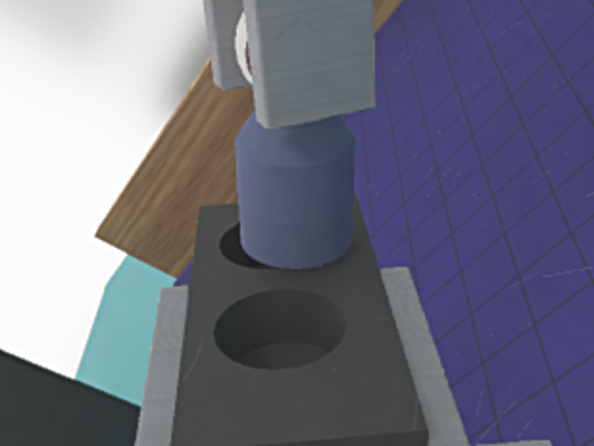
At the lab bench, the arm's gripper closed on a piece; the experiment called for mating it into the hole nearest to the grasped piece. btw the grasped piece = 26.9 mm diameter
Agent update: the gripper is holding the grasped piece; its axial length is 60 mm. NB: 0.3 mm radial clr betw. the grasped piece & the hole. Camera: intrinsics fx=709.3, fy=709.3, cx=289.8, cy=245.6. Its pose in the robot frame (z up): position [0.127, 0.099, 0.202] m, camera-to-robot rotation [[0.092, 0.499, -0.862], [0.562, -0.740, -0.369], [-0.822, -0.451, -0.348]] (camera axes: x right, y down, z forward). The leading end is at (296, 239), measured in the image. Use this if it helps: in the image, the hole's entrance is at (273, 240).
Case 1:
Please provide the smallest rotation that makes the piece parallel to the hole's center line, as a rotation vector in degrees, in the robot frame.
[3, -2, 2]
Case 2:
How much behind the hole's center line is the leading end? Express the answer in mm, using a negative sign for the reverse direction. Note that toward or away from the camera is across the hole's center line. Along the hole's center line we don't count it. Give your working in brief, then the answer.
Leading end at (296, 239), hole at (273, 240)
Gap along the axis ≈ 2.3 mm
Pushed straight in, it lands at (297, 247)
Its miss has a component of 9.1 px toward the viewer
Scale that way ≈ 2.02 px/mm
Offset = 9.1 / 2.02 = 4.5 mm
Answer: -4.5
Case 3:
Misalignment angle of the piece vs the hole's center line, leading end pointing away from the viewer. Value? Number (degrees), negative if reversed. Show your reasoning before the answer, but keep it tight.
If it were straight, the piece would be seen about 60° from end-on
It's seen about 58° from end-on
Its rear end leans 60 - 58 = 2° toward the viewer, so its leading end points away from the viewer
Answer: 2
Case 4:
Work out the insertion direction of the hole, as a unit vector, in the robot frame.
[0.00, -0.79, -0.62]
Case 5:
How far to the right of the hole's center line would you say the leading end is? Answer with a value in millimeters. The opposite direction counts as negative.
5.6
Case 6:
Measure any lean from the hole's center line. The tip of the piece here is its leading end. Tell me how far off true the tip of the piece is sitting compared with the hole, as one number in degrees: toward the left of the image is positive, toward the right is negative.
3°
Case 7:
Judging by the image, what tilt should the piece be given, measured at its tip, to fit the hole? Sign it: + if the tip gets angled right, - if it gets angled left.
3°
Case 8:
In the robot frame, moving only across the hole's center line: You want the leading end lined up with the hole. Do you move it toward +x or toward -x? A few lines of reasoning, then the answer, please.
Move to the right ≈ -5.6 mm, along [0.05, 0.62, -0.79]
Move away from the viewer ≈ 4.5 mm, along [-1.00, 0.03, -0.04]
x: -5.6 × 0.05 + 4.5 × -1.0 = -4.8 mm
Answer: -x
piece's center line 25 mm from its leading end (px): (295, 145)
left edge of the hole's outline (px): (219, 244)
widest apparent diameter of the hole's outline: 109 px
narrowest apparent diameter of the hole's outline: 54 px
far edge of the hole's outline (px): (272, 214)
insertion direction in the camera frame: [0.07, 0.86, 0.51]
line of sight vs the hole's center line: 60 degrees
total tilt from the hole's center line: 4 degrees
